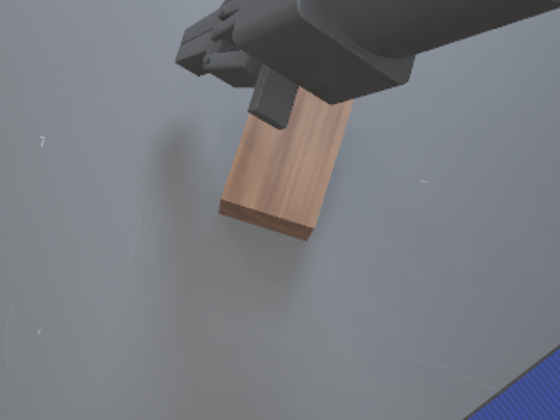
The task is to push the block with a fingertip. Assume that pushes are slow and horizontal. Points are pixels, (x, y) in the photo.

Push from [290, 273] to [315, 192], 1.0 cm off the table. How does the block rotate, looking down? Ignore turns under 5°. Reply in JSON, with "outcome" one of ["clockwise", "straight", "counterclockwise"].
{"outcome": "counterclockwise"}
